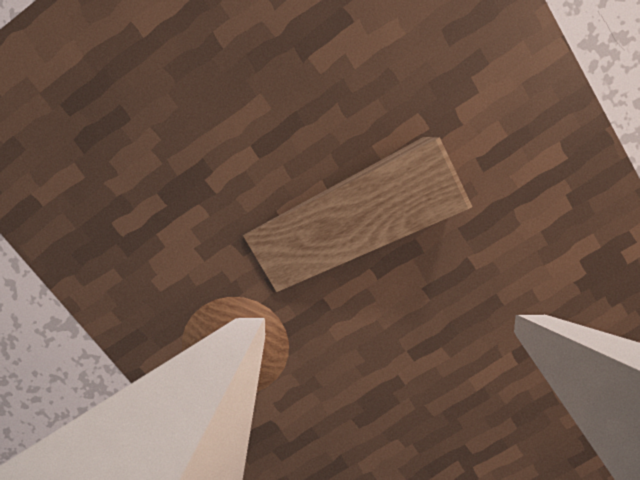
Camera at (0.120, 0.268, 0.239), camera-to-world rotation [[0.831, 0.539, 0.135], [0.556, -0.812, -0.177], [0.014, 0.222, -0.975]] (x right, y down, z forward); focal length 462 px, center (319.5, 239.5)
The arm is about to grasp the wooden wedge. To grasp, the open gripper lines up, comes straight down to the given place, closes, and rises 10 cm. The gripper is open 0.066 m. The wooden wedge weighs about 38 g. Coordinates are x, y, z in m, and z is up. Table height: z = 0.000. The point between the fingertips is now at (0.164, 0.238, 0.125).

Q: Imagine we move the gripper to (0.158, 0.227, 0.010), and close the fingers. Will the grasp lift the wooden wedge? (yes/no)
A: no
